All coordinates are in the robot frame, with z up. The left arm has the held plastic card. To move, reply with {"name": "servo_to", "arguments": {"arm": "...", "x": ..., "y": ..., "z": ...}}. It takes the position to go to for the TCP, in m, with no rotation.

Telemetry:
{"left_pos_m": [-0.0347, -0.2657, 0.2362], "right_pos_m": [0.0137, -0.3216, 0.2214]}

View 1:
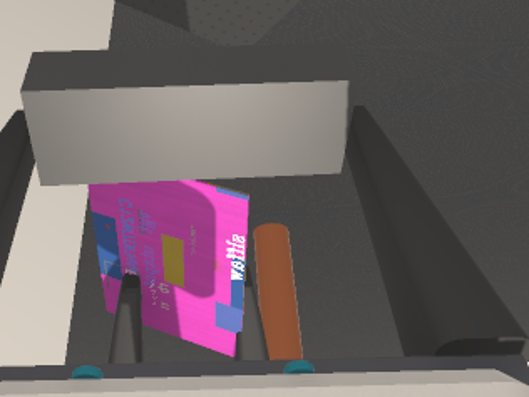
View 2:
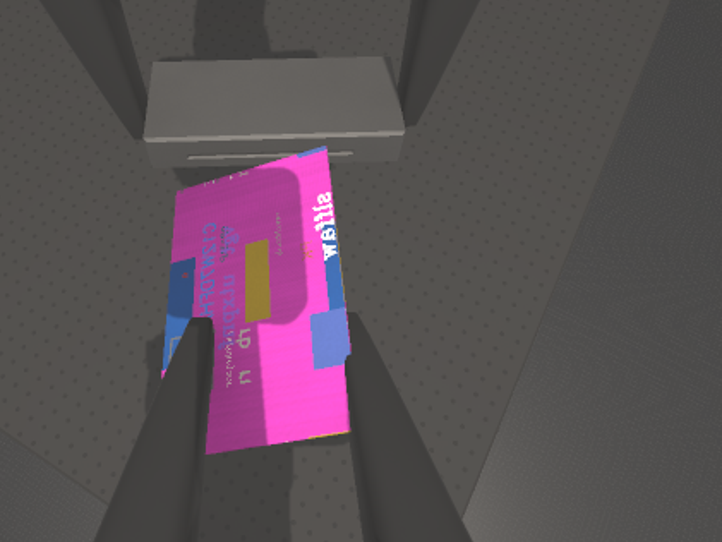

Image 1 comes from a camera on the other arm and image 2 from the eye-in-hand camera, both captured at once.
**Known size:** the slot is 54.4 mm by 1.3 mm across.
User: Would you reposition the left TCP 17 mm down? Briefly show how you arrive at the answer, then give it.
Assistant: Now at [-0.0347, -0.2657, 0.2362]
Move by [0.0000, 0.0000, -0.0170]
x: -0.0347 + 0.0000 = -0.0347
y: -0.2657 + 0.0000 = -0.2657
z: 0.2362 - 0.0170 = 0.2192
Answer: {"name": "servo_to", "arguments": {"arm": "left", "x": -0.0347, "y": -0.2657, "z": 0.2192}}
